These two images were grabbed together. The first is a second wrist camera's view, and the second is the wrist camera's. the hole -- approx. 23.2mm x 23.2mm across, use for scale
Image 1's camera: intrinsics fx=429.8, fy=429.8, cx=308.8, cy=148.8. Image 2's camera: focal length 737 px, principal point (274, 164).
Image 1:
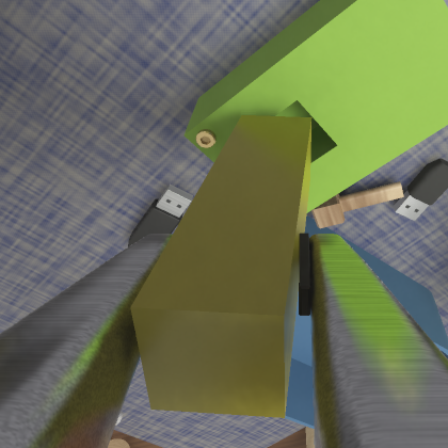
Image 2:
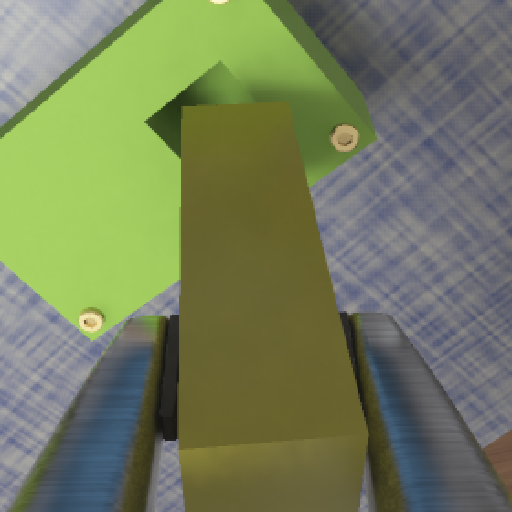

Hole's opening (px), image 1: (292, 141)
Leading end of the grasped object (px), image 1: (277, 148)
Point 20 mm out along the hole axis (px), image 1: (292, 174)
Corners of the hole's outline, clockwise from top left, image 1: (245, 137), (297, 99), (337, 145), (287, 178)
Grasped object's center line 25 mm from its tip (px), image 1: (266, 184)
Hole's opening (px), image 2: (215, 128)
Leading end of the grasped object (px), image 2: (236, 149)
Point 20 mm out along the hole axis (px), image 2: (208, 165)
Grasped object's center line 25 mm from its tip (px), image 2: (243, 216)
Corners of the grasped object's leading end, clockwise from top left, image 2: (181, 106), (288, 101), (286, 188), (188, 193)
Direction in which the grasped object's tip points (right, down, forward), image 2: [-0.10, -0.55, 0.83]
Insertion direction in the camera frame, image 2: [0.00, -0.43, 0.90]
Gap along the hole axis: 7 mm
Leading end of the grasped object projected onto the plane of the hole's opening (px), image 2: (237, 135)
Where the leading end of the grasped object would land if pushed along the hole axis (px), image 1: (277, 137)
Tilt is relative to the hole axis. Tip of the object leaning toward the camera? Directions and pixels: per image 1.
No
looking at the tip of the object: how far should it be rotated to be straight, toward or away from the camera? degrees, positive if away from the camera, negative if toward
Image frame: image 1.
-8°
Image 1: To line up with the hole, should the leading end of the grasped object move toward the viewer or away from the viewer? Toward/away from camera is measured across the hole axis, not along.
Away
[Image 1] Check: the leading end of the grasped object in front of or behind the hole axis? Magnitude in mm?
2 mm in front
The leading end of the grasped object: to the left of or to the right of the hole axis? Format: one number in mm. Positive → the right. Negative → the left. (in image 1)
-5
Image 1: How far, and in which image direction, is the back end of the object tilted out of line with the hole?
6° to the left
